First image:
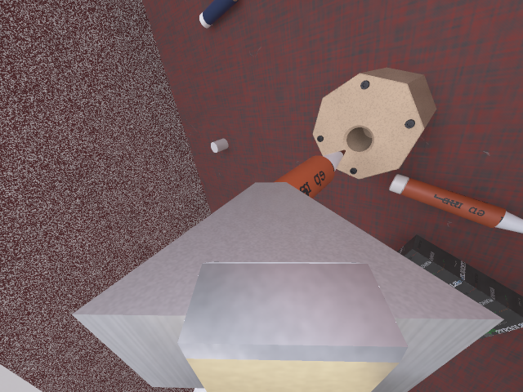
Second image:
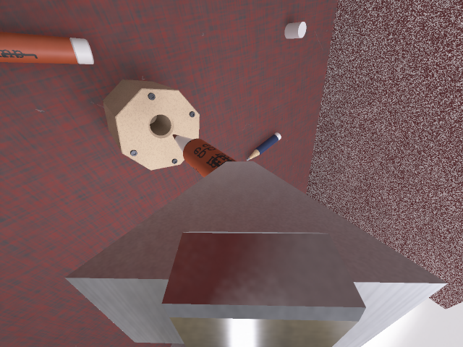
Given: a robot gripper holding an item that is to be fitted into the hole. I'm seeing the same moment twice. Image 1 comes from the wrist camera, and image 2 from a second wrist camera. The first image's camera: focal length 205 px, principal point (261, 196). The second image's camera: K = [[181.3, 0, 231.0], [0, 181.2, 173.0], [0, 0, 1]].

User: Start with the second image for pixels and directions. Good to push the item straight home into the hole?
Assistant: Yes. It's lined up and straight, so slide it straight in.
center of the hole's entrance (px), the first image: (358, 140)
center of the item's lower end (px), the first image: (344, 151)
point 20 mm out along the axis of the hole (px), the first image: (348, 148)
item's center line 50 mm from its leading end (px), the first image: (308, 178)
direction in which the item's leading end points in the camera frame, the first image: [0.65, -0.45, 0.62]
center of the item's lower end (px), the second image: (173, 135)
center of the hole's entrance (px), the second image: (161, 125)
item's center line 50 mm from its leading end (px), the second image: (205, 158)
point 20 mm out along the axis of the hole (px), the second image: (170, 132)
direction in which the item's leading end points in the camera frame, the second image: [-0.61, -0.44, 0.66]
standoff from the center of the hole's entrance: 28 mm
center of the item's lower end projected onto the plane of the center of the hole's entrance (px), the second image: (161, 126)
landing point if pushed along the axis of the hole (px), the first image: (358, 140)
